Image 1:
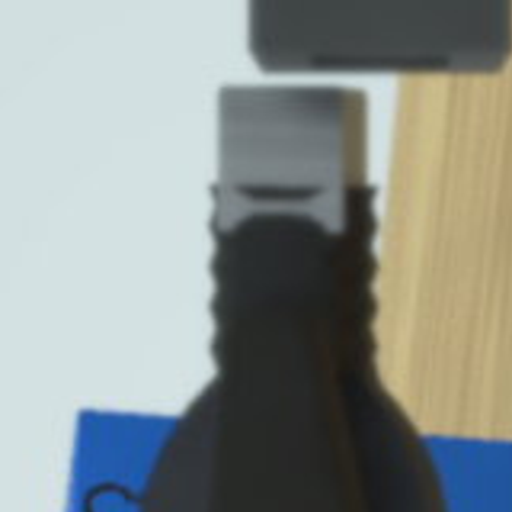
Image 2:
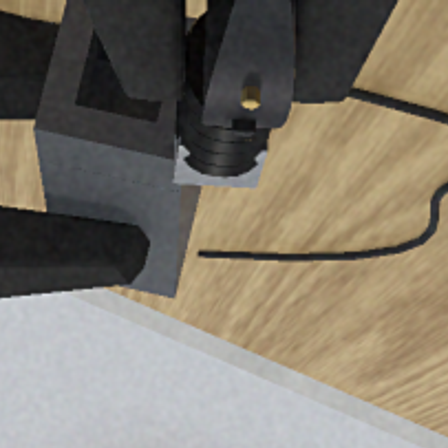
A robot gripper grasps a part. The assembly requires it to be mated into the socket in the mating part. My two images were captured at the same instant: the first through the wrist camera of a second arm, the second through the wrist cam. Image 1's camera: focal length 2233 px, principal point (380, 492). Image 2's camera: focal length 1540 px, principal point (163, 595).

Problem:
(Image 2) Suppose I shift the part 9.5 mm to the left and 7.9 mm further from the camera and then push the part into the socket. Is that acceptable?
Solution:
Not yet. Swing the part's back end 3° to the left, pivoting on its tip. Turn it 11° clockwise, as seen from its back end. Then make that move, and push it straight in.
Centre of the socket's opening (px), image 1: (380, 63)
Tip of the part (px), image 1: (294, 87)
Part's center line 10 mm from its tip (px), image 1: (294, 236)
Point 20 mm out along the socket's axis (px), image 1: (380, 382)
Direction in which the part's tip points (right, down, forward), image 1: [0.01, -0.99, -0.15]
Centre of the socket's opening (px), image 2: (125, 75)
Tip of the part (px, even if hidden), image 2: (215, 147)
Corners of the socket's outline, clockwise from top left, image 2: (94, 27), (175, 46), (156, 123), (74, 104)
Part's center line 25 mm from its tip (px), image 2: (242, 26)
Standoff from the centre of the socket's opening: 0.6 mm
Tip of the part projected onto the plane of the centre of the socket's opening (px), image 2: (215, 150)
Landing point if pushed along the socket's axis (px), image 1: (294, 77)
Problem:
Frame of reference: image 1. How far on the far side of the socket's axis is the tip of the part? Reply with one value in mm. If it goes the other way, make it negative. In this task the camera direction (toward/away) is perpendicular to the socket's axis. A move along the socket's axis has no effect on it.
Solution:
+11.0
